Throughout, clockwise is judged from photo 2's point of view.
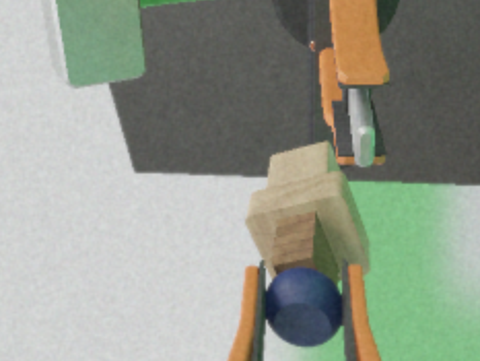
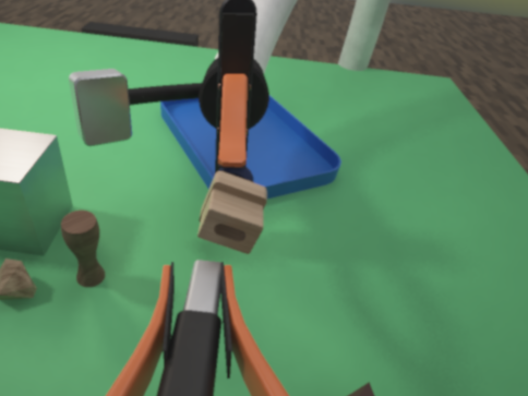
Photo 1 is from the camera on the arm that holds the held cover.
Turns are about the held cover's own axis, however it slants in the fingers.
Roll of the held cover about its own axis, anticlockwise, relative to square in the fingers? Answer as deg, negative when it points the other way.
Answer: -18
